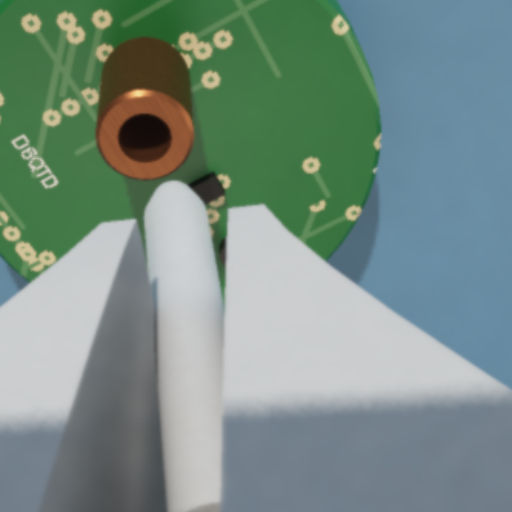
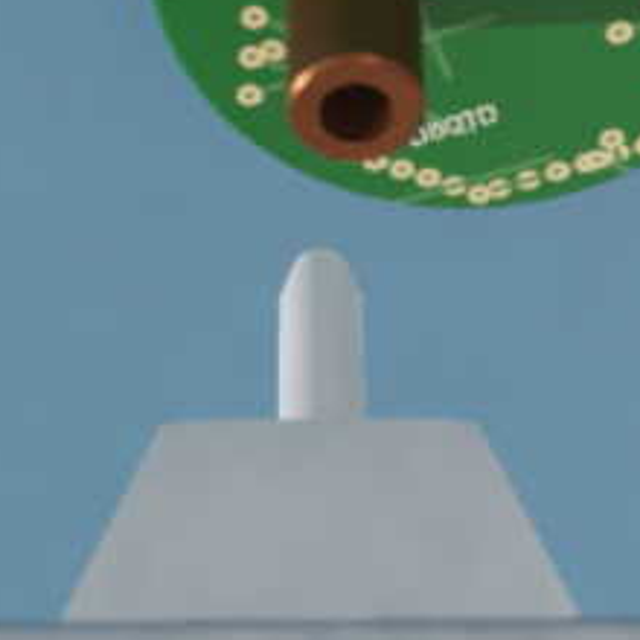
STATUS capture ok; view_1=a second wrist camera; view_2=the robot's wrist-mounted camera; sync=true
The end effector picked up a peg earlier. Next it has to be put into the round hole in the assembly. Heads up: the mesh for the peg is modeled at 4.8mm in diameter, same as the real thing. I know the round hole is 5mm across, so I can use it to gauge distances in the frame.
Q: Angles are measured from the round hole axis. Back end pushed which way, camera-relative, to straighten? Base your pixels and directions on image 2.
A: Away from the camera.
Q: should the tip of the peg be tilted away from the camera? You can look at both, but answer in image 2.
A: no
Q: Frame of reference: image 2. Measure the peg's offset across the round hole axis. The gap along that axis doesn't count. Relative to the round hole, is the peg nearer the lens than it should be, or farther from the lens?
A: Nearer
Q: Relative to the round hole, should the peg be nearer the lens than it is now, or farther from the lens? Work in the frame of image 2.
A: Farther
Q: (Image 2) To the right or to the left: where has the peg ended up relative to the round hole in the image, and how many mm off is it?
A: To the left, 2.4 mm
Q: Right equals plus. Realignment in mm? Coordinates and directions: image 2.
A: 2.4 mm
